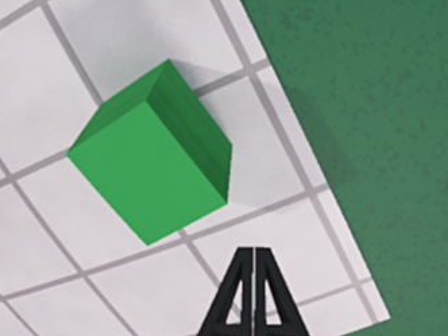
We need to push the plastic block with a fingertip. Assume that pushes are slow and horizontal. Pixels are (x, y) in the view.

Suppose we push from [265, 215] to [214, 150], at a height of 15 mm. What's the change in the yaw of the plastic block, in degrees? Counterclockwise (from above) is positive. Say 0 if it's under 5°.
18
